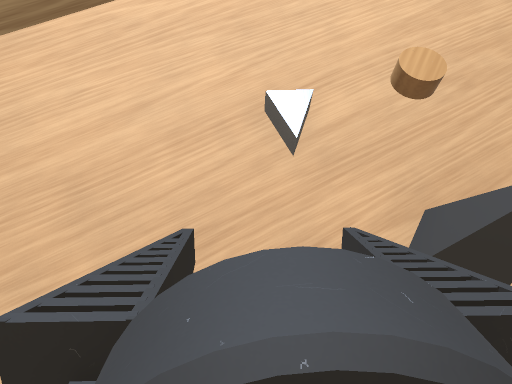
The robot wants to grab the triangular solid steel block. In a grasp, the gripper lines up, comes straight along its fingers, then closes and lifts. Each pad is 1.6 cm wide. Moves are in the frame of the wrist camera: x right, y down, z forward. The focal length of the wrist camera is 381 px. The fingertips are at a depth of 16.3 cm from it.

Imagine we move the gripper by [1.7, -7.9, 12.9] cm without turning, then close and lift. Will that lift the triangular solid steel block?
Yes.
